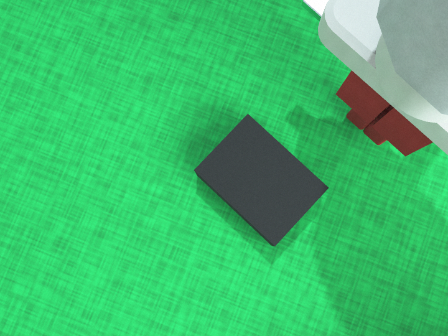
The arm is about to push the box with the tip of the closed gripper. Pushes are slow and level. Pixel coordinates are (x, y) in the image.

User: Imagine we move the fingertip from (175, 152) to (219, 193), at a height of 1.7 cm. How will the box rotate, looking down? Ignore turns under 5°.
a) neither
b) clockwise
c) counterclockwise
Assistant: c
